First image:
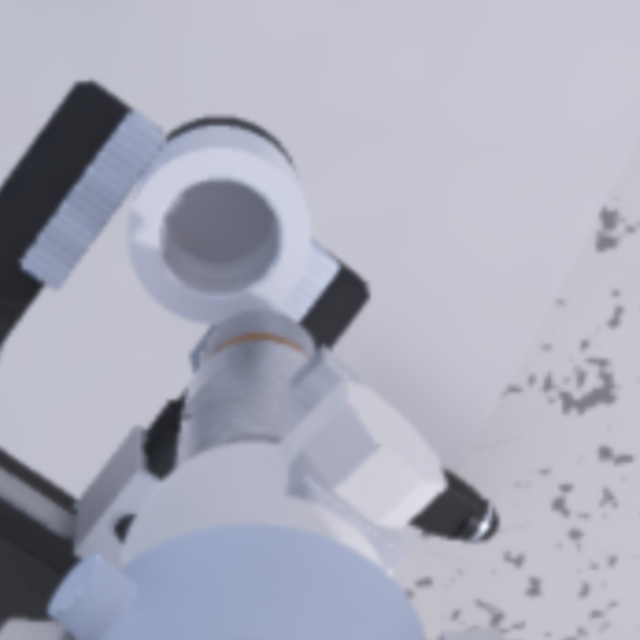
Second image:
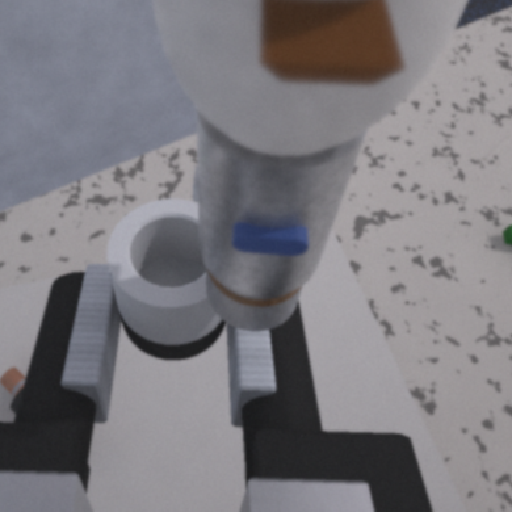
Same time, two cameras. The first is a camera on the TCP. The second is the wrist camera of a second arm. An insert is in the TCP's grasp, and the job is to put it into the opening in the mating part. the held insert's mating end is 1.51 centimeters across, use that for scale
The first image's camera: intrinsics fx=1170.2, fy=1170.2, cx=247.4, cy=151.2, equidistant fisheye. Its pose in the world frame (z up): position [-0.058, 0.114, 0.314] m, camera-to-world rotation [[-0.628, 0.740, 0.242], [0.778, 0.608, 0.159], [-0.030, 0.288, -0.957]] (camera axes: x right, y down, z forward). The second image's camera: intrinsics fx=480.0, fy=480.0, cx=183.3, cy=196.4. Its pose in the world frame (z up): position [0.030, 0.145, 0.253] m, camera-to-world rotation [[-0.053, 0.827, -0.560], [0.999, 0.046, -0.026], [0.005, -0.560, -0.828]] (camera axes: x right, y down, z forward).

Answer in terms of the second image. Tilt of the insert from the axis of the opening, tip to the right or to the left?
right

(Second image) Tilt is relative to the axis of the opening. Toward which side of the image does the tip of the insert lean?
Right

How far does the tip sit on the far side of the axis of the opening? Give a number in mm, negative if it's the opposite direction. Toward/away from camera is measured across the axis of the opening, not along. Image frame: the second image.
-8.6

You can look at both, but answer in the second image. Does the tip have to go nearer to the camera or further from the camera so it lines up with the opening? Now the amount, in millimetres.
8.6 mm further

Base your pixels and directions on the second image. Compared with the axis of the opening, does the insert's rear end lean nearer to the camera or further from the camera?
nearer

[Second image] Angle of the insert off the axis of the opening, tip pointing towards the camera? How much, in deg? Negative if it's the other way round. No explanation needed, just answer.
-2
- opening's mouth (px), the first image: (219, 238)
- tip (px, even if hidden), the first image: (259, 362)
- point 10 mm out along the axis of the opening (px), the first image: (219, 261)
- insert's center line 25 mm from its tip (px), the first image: (257, 447)
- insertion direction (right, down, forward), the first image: [-0.02, -0.20, 0.98]
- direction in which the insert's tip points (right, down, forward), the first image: [0.02, -0.21, 0.98]
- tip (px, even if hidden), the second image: (251, 289)
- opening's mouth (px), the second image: (171, 248)
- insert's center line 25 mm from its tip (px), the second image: (267, 194)
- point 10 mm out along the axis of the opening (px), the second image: (170, 214)
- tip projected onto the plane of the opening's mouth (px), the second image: (250, 297)
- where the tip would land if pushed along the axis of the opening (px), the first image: (258, 354)
